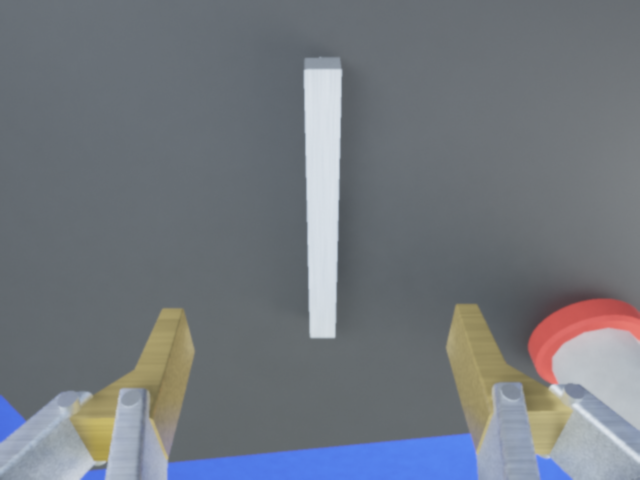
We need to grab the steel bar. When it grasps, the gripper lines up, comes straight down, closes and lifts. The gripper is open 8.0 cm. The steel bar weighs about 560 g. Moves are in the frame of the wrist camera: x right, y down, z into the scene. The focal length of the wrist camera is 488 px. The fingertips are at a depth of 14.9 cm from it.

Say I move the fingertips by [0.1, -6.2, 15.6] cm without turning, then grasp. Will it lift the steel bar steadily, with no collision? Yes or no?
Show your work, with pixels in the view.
Open fingertips: [258, 185] and [386, 183]
Their height above the table: 0.5 cm
Way in: clear.
The fingers overlap it by 1.4 cm from their tips.
Width at the pads: 1.8 cm
Once gripped, the pads press on it head-on.
Weight: about 560 g
Center of mass: [322, 222], 2.6 cm horizontally from the middle of where it's gripped
The pads can hold that.
Answer: Yes

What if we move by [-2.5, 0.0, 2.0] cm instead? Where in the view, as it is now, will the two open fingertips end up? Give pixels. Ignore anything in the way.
[132, 320] and [362, 316]

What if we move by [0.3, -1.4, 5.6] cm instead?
[232, 272] and [422, 269]

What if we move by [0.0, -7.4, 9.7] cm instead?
[241, 148] and [399, 145]

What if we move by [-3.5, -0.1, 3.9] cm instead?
[126, 308] and [333, 305]

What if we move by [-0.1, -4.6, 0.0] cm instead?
[187, 181] and [449, 177]

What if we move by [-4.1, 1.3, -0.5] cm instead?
[45, 379] and [316, 375]

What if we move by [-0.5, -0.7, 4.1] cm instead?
[205, 293] and [410, 290]
